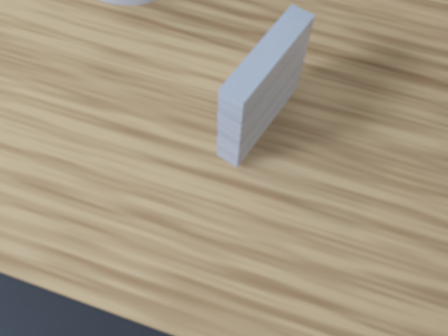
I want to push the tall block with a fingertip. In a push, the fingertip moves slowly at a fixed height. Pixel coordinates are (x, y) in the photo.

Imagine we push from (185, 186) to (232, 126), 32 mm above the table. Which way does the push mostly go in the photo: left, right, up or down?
up

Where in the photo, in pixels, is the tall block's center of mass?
(263, 88)

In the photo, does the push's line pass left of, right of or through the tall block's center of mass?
Through it

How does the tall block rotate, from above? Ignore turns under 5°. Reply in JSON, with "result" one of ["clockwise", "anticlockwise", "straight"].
{"result": "straight"}
